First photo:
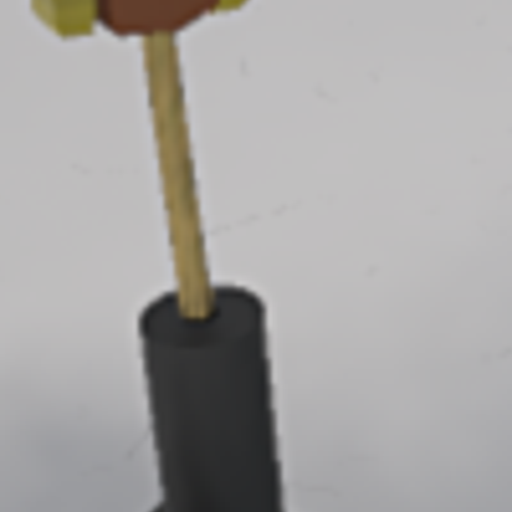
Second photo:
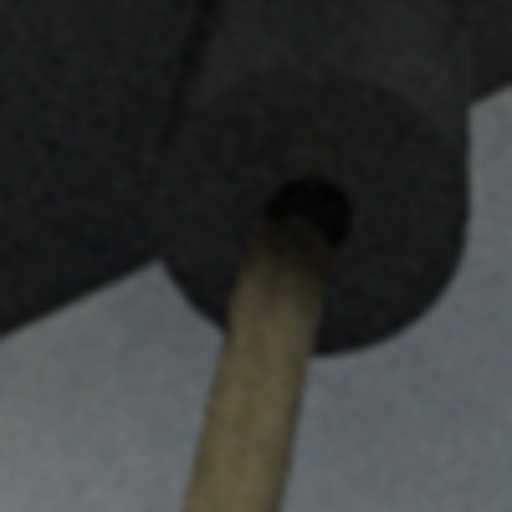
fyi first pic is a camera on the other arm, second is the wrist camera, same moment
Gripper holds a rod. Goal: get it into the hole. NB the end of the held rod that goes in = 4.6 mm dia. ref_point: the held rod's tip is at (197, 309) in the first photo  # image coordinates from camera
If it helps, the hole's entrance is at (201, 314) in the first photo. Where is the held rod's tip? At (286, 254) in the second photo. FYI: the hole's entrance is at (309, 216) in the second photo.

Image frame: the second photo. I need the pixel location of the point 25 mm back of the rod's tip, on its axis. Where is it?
(237, 484)
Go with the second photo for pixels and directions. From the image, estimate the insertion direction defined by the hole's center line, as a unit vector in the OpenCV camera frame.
[0.09, -0.41, 0.91]
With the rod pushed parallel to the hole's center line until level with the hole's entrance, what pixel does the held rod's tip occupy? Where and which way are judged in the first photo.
(198, 321)
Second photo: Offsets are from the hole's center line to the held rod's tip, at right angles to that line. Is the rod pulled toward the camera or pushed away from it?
pushed
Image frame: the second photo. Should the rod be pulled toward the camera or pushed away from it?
pulled
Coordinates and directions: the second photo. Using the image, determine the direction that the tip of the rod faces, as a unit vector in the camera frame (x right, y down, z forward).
[0.13, -0.41, 0.90]
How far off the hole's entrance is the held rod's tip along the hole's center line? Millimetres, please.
1.9 mm
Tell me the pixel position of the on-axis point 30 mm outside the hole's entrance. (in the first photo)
(180, 112)
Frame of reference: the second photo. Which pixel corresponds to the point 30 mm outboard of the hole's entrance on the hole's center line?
(276, 493)
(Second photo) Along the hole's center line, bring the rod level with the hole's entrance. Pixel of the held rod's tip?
(288, 239)
